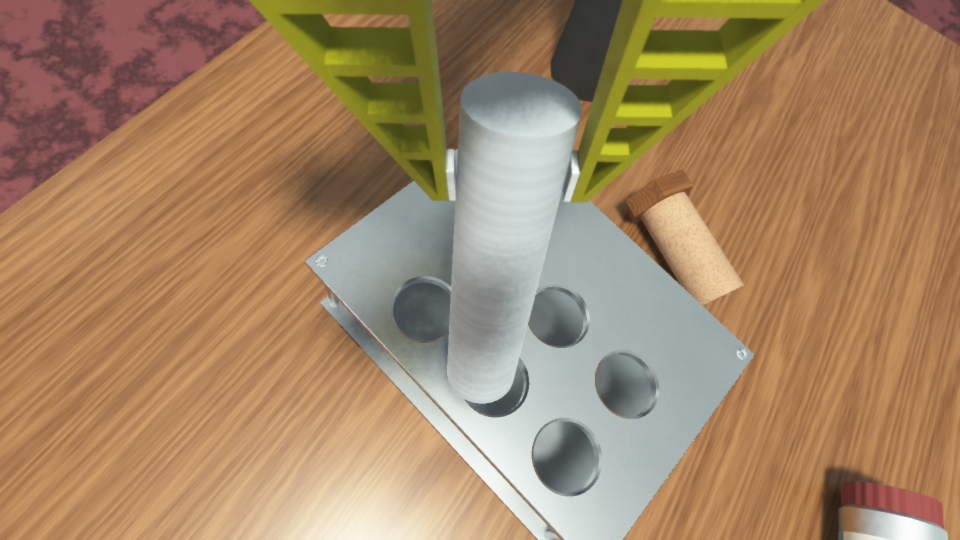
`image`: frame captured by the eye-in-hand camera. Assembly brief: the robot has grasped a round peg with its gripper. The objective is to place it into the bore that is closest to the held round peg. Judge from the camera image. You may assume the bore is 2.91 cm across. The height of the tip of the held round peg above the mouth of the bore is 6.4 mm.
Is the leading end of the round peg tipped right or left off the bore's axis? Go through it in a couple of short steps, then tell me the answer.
Leading end at [480, 372]
50 mm back along its center line: [491, 299]
If it were straight, that would be at [507, 345]
The difference has a component of 13.7 px left
At about 2.9 px/mm, that's 13.7 / 2.9 = 4.7 mm
Its rear end leans asin(4.7 / 50) = 5° that way, so its leading end points right
So: right
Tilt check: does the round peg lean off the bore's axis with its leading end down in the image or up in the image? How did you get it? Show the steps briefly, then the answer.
Leading end at [480, 372]
50 mm back along its center line: [491, 299]
If it were straight, that would be at [507, 345]
The difference has a component of 47.5 px up in the image
At about 2.86 px/mm, that's 47.5 / 2.86 = 16.6 mm
Its rear end leans asin(16.6 / 50) = 19° that way, so its leading end points down in the image
So: down
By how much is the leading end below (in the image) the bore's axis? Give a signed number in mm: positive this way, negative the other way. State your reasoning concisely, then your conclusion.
Leading end at [480, 372], bore at [494, 380]
Gap along the axis ≈ 6.4 mm
Pushed straight in, it lands at [478, 374]
Its miss has a component of 5.1 px up in the image
Scale that way ≈ 2.33 px/mm
Offset = 5.1 / 2.33 = 2.2 mm
So: -2.2
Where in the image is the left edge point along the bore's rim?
[461, 379]
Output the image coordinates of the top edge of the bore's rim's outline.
[494, 347]
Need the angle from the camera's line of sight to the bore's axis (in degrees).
15 degrees
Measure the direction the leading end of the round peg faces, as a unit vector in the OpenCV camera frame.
[-0.07, 0.66, 0.75]
